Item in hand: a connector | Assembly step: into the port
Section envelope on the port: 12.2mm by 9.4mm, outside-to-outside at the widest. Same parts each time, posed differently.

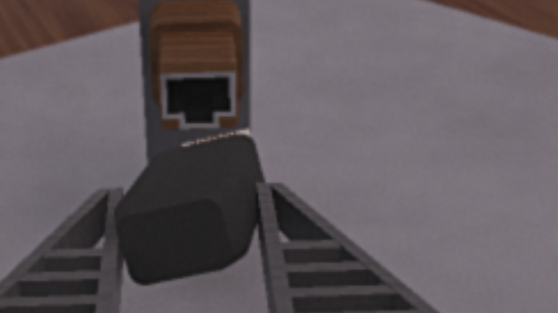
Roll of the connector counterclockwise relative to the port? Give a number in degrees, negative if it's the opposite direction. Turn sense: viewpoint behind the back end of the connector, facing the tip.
14.1
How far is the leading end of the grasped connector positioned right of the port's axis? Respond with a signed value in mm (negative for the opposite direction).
3.1
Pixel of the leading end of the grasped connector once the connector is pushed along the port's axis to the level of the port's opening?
(214, 93)
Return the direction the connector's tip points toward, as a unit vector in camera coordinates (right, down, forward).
[0.15, -0.32, 0.94]

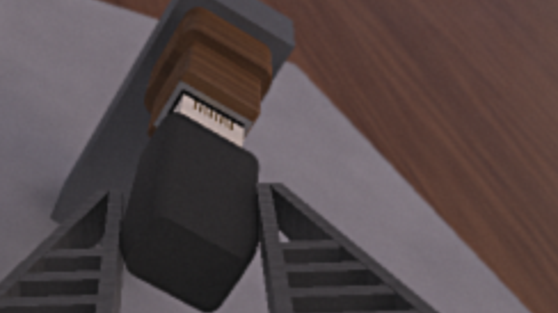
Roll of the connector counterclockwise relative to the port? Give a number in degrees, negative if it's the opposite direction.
0.0
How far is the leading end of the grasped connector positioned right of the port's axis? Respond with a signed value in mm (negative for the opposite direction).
0.2
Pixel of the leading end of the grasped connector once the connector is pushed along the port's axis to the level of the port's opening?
(204, 124)
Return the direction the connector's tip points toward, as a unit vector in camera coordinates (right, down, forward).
[0.06, -0.47, 0.88]

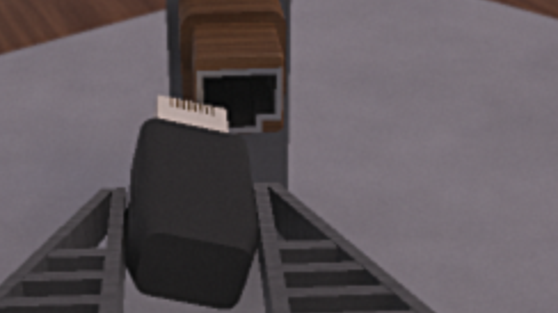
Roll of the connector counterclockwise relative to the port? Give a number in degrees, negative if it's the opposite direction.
-15.0
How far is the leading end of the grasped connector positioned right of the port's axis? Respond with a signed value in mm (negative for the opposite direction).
-9.2
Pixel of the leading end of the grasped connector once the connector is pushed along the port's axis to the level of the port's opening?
(187, 116)
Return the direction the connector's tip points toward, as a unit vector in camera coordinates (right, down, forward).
[-0.01, -0.51, 0.86]

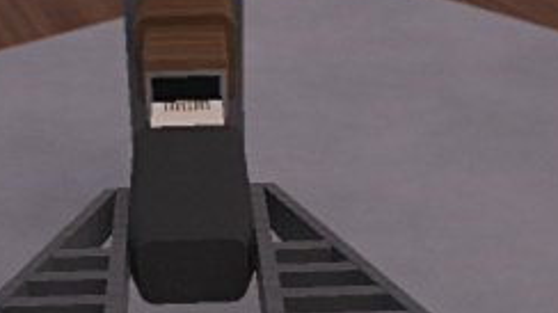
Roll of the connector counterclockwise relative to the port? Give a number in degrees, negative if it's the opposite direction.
0.0
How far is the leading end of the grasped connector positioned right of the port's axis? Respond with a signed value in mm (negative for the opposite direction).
0.0
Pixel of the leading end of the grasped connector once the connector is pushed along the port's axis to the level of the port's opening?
(186, 95)
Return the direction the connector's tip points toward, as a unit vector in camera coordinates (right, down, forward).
[-0.01, -0.51, 0.86]
